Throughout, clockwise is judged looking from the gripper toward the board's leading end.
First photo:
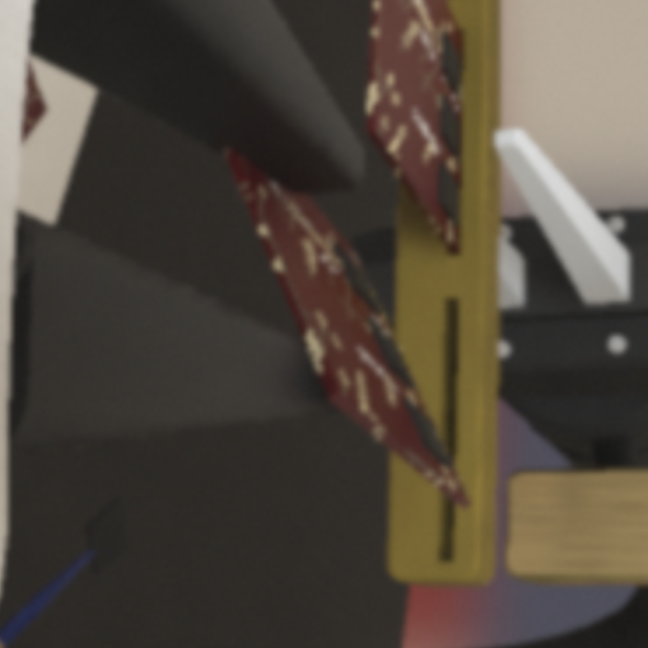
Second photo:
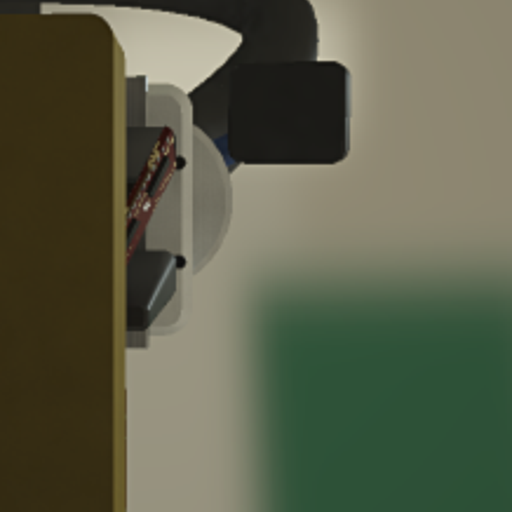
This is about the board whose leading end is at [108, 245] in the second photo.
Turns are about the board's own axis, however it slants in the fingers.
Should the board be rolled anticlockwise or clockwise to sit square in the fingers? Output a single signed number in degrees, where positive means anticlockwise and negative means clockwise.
-27

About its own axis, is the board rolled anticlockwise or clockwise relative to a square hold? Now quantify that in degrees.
Anticlockwise, 27 degrees
